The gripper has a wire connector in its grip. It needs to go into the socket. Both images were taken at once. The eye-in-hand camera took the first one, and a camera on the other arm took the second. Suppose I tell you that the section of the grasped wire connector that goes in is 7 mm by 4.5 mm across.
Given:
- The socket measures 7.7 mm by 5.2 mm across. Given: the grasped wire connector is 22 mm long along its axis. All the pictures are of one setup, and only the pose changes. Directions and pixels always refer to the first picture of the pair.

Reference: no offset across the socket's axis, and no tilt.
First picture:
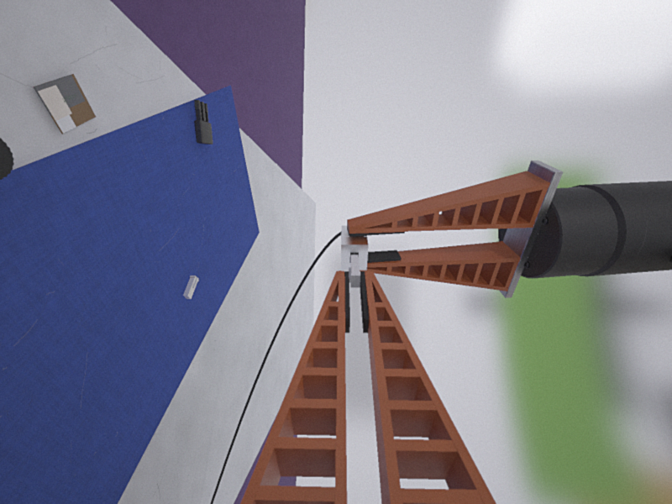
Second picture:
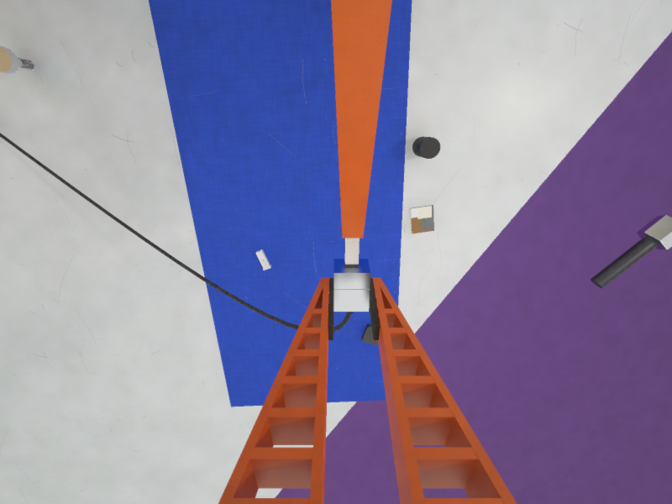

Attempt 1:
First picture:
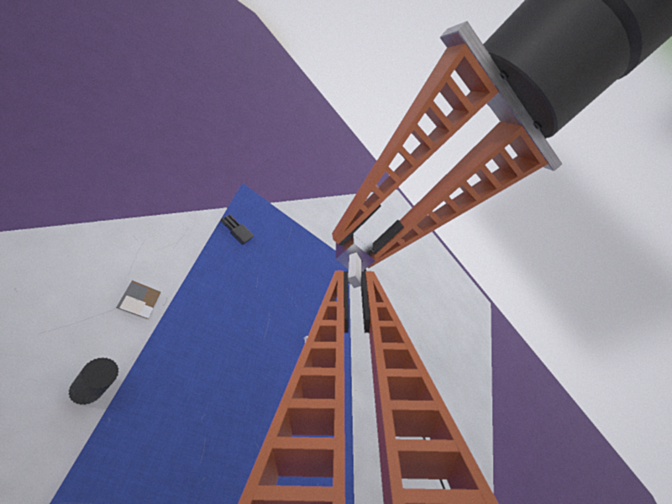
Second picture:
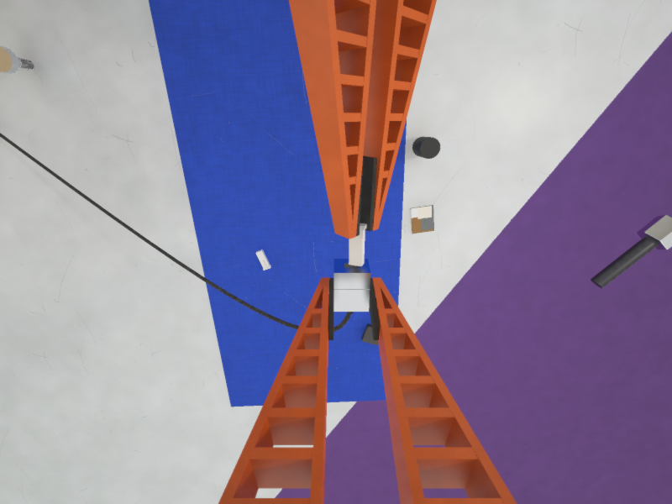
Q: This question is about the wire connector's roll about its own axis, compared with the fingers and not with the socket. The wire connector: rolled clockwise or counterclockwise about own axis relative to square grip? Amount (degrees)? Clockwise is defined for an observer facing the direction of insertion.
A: 27.3 degrees counterclockwise

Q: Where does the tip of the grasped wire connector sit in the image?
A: (355, 257)

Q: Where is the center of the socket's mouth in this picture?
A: (355, 260)

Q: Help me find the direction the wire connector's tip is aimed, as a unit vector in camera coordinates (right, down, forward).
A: [0.07, -0.61, 0.79]

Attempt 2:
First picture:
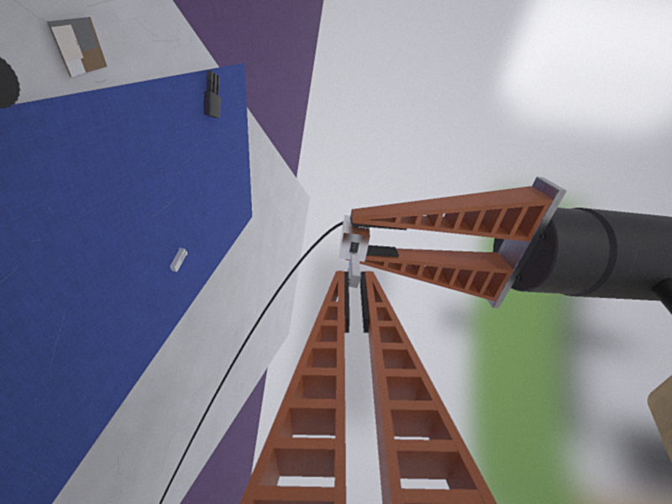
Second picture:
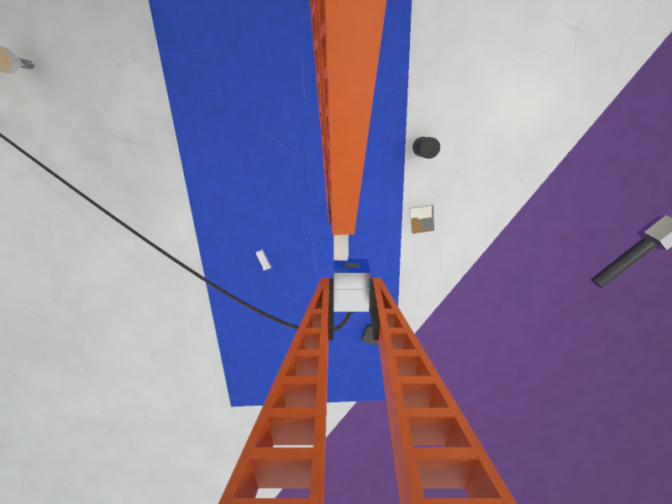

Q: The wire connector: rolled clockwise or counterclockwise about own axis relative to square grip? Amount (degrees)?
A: 13.8 degrees clockwise

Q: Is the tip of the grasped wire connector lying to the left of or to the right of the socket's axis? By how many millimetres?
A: 0.3 mm left

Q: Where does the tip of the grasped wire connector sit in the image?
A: (353, 259)

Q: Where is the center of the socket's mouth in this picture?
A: (354, 247)

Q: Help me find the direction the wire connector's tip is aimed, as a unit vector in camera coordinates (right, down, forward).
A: [0.02, -0.54, 0.84]

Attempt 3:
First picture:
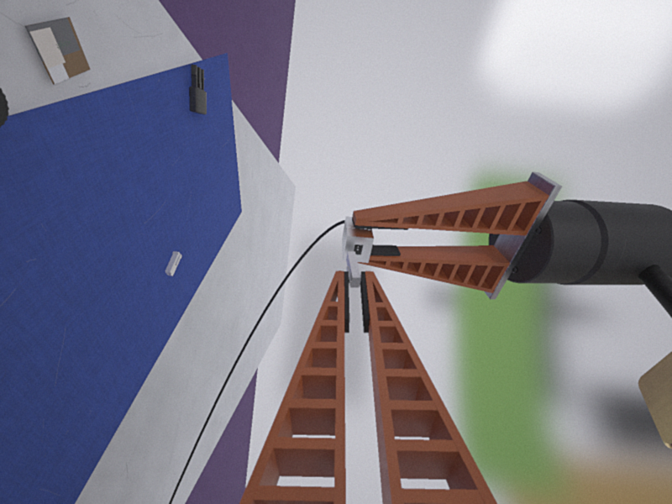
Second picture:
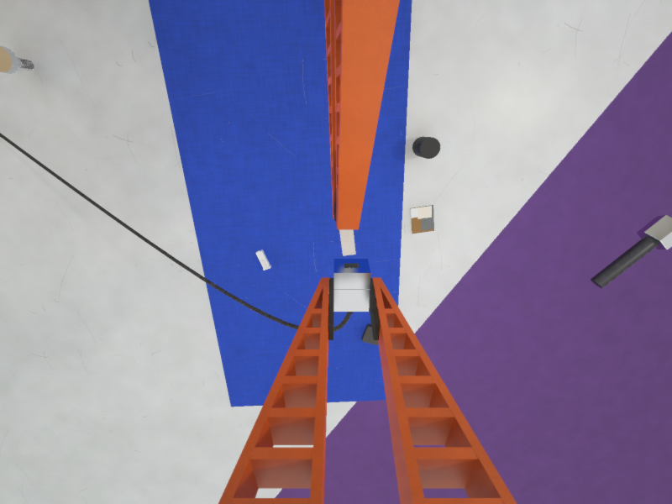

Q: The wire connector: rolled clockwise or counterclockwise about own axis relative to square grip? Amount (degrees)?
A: 6.4 degrees clockwise

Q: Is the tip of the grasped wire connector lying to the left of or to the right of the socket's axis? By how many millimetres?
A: 5.0 mm left

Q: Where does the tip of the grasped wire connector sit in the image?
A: (350, 255)

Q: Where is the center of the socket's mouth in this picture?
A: (358, 249)

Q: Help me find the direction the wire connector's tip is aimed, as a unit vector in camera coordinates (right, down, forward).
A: [-0.11, -0.68, 0.73]
